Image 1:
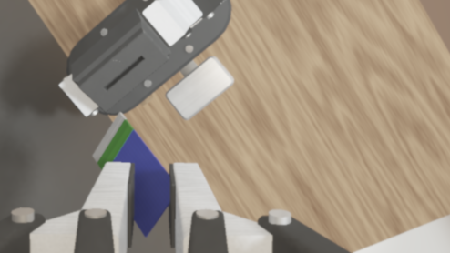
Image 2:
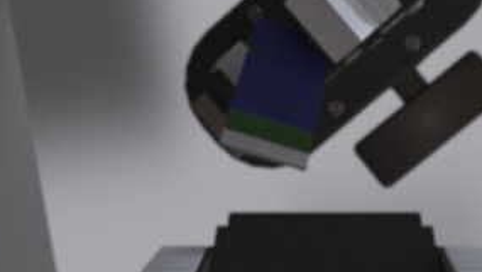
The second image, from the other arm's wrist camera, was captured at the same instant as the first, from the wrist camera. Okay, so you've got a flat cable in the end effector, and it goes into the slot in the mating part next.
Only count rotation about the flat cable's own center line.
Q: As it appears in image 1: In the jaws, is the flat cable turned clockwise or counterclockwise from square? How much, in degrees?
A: clockwise, 35.6°
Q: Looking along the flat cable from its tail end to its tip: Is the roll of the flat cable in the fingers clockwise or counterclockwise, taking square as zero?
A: clockwise
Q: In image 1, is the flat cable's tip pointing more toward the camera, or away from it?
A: away
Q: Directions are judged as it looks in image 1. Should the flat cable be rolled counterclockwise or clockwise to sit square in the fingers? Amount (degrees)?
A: counterclockwise, 35.6°
